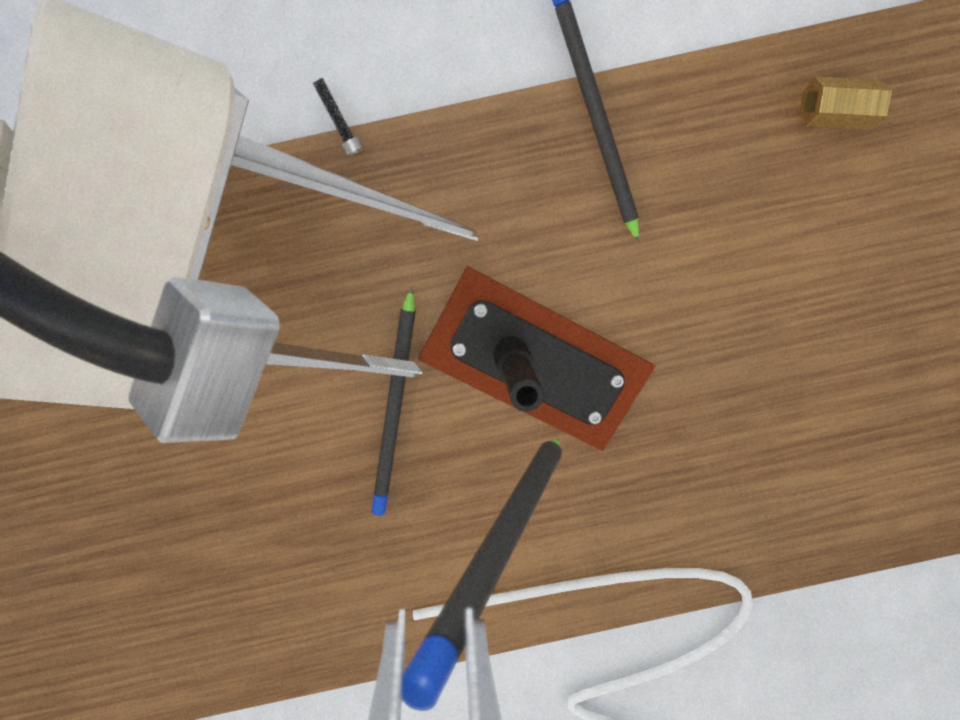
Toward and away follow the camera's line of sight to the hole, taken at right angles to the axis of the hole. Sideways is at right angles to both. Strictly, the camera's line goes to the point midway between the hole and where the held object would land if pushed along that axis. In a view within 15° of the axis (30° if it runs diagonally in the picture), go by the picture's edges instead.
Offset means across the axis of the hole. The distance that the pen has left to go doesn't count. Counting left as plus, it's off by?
-4.5 mm

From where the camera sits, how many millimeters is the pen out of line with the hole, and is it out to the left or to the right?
4.5 mm, to the right

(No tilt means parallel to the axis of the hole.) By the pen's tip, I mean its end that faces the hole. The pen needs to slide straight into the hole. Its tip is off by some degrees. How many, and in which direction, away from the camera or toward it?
8.9 degrees, away from the camera.

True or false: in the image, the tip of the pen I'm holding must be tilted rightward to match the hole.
False

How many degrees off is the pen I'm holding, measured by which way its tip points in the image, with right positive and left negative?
19.0°

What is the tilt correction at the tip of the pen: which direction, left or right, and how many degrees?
Left, 19.0°
